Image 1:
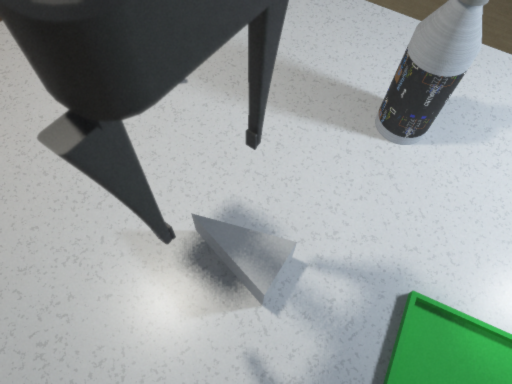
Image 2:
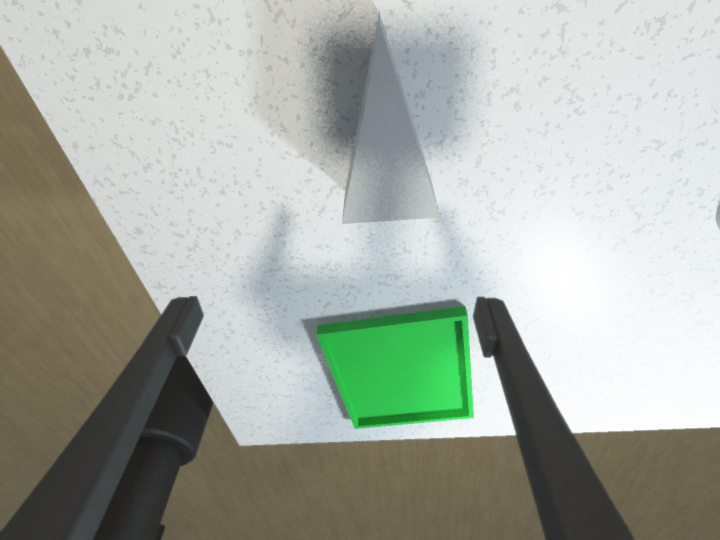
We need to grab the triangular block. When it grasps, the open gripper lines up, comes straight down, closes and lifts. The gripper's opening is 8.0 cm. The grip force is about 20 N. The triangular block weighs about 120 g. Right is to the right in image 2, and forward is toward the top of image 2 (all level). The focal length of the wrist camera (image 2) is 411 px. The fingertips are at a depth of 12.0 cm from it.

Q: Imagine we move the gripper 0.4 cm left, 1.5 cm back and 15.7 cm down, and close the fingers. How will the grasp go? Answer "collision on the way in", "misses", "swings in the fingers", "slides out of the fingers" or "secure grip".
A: collision on the way in

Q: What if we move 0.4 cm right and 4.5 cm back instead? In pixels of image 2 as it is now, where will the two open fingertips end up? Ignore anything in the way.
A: (241, 393) and (462, 395)

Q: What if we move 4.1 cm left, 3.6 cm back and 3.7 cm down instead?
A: (154, 303) and (343, 303)

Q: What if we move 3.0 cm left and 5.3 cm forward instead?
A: (2, 127) and (374, 123)

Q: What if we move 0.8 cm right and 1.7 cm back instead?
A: (239, 342) and (491, 344)

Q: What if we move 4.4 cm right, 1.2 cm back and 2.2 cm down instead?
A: (354, 289) and (583, 289)

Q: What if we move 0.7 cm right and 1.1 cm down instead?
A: (235, 280) and (491, 281)

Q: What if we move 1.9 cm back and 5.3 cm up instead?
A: (147, 530) and (505, 537)

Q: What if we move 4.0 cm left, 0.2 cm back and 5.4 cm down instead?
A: (146, 214) and (345, 213)
